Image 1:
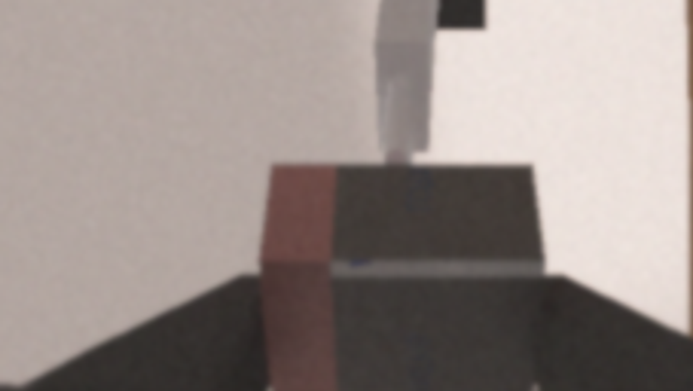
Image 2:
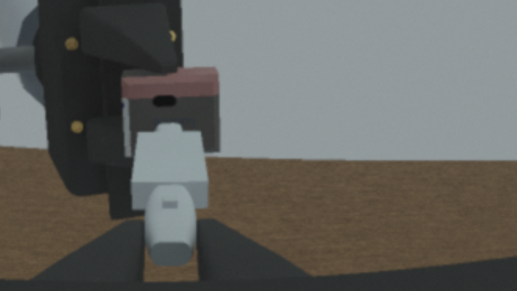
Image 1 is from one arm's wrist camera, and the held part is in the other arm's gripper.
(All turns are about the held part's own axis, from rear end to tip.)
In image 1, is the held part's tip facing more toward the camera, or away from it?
toward

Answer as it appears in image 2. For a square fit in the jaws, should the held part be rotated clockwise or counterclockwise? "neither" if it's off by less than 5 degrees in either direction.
neither
